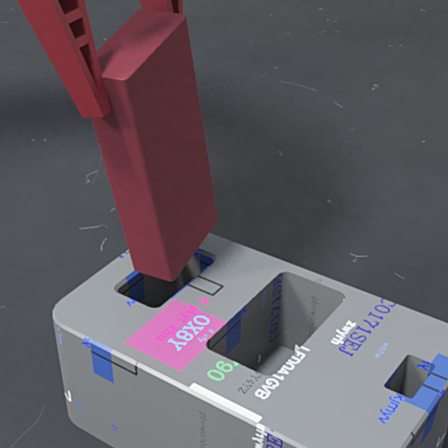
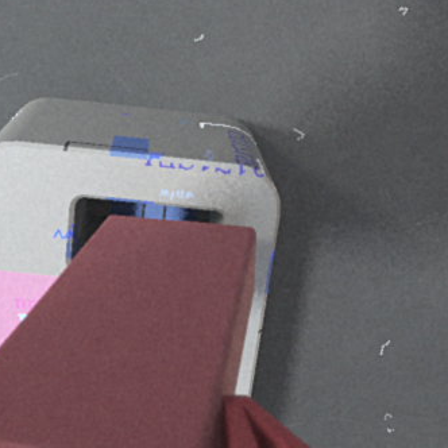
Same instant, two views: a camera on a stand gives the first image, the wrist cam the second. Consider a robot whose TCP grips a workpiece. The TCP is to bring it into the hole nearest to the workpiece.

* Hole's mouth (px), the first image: [166, 272]
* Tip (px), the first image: [176, 244]
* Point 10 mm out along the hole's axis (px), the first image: [165, 251]
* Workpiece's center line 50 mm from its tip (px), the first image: [154, 140]
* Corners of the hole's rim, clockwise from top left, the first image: [114, 288], [175, 241], [216, 257], [156, 307]
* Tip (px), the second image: [179, 255]
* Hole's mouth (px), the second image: [146, 241]
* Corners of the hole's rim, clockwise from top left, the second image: [74, 197], [226, 213], [216, 284], [69, 268]
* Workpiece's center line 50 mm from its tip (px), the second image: [129, 360]
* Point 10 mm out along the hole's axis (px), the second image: [145, 258]
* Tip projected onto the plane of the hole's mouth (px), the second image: [179, 241]
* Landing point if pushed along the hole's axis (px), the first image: [177, 261]
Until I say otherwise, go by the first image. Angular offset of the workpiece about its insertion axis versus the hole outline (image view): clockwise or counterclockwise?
counterclockwise
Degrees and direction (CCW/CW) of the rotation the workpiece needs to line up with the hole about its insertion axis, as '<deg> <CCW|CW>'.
6 CW
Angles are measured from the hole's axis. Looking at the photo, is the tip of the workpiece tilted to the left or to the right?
To the right.
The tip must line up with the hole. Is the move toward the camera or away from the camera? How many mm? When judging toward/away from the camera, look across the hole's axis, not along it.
Toward, 7 mm
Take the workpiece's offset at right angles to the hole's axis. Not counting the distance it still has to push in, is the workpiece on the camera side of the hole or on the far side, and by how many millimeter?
On the far side, 7 mm.
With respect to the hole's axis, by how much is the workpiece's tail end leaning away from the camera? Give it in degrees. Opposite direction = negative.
-9
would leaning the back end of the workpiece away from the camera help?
yes
